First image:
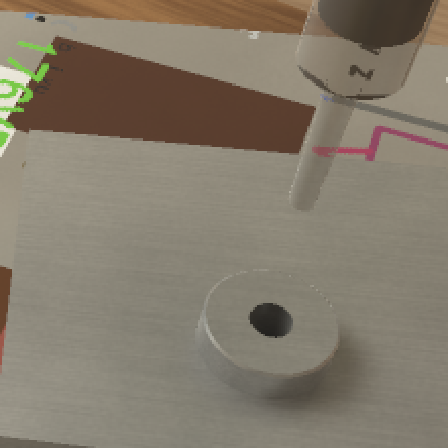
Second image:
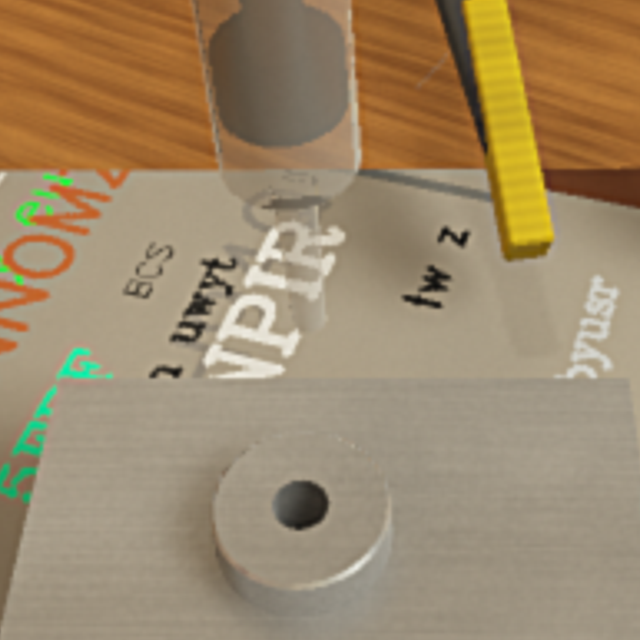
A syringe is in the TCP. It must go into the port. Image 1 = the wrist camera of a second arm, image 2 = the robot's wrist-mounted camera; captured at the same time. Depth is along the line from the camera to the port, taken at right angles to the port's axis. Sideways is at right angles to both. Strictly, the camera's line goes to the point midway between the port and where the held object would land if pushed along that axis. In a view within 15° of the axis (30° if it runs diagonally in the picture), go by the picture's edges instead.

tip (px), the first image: [301, 201]
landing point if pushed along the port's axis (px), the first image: [255, 331]
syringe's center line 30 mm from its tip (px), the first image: [373, 5]
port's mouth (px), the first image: [271, 320]
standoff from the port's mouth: 27.6 mm

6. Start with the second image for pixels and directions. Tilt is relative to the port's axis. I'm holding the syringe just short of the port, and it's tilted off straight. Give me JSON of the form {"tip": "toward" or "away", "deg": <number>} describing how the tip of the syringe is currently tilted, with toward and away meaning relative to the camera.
{"tip": "away", "deg": 2}

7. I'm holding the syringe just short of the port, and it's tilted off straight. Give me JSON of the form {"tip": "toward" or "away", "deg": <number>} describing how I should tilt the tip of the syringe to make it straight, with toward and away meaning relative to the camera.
{"tip": "toward", "deg": 2}
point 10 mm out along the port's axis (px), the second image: [294, 449]
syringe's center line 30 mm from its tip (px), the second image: [281, 89]
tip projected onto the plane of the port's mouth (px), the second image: [323, 485]

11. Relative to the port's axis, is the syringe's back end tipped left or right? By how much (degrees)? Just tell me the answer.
left, 1 degree
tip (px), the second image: [309, 319]

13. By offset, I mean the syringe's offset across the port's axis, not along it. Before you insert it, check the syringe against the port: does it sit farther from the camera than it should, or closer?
Farther
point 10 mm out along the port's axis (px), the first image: [287, 276]
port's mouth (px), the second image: [300, 504]

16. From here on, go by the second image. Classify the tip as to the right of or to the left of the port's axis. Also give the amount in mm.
right, 2.7 mm

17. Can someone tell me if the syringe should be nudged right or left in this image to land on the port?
It should be nudged left.
